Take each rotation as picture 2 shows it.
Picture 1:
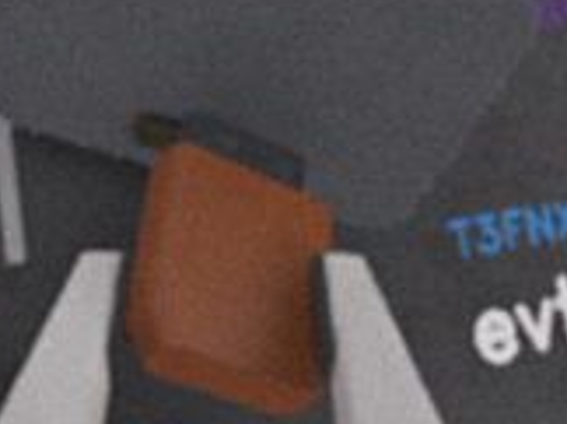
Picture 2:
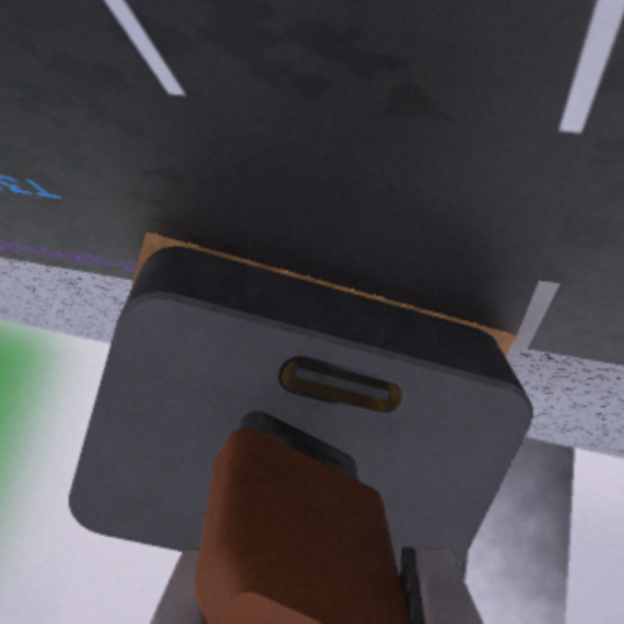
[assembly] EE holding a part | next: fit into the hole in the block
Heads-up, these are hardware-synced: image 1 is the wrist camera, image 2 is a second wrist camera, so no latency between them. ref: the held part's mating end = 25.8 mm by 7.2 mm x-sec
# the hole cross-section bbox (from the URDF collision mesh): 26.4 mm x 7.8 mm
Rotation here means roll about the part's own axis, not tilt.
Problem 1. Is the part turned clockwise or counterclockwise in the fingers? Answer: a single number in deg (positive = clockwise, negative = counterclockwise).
30
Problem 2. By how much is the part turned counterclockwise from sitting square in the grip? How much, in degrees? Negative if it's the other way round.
-30
